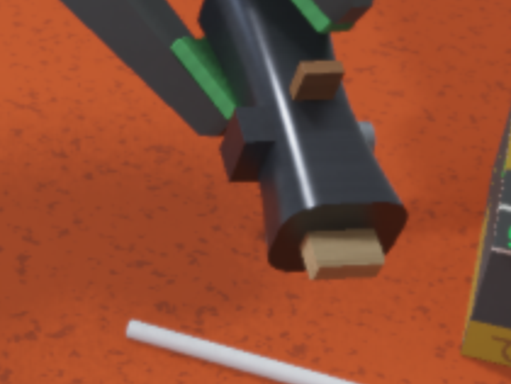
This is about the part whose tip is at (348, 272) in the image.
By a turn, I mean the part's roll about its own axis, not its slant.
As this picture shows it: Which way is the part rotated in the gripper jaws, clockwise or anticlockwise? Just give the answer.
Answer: anticlockwise

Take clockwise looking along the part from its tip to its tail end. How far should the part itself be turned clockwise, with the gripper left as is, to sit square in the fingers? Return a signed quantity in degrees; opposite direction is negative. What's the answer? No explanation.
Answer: 31

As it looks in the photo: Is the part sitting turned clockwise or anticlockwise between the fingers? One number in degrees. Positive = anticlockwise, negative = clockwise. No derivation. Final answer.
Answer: 31
